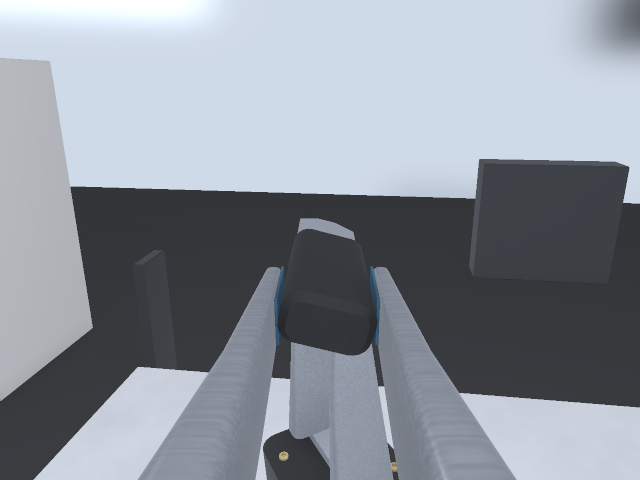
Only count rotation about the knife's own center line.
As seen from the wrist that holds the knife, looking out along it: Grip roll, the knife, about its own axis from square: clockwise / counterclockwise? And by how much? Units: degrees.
clockwise, 15°
